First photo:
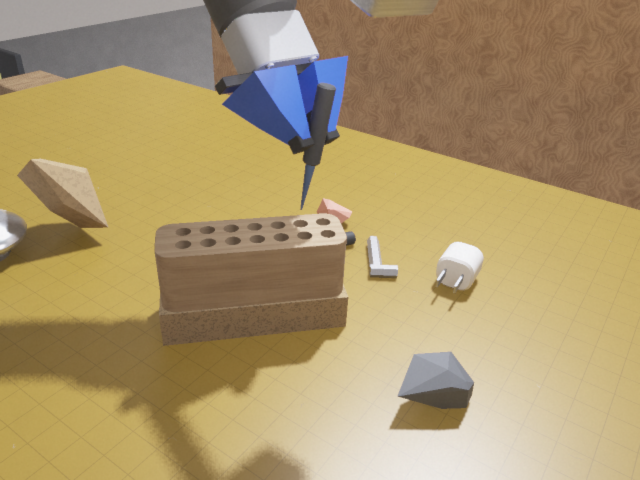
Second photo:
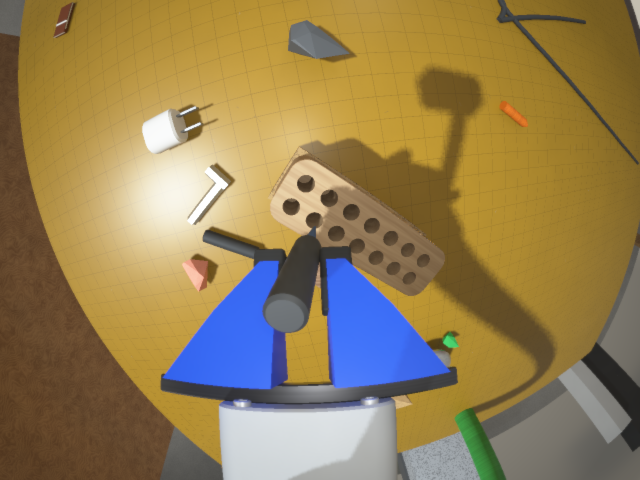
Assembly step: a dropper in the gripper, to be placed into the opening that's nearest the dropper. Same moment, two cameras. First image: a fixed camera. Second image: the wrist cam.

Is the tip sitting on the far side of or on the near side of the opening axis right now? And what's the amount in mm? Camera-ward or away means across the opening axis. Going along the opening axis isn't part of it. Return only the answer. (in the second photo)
0 mm

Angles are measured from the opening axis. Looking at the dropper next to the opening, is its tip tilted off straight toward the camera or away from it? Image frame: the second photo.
Its tip is tilted off away from the camera.

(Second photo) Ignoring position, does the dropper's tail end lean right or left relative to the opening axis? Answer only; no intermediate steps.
left

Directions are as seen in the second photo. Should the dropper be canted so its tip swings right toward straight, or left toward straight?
Left
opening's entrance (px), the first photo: [300, 223]
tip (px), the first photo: [301, 209]
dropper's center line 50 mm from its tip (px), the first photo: [317, 133]
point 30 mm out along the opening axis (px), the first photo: [301, 180]
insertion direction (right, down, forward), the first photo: [-0.03, 0.85, 0.53]
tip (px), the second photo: [314, 227]
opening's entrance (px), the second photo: [314, 220]
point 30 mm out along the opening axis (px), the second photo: [319, 241]
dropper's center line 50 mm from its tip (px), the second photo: [301, 266]
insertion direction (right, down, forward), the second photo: [-0.07, -0.38, 0.92]
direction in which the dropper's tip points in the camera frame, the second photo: [0.08, -0.31, 0.95]
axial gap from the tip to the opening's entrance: 10 mm
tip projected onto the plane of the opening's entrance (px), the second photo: [313, 221]
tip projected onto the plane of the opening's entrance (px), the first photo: [300, 223]
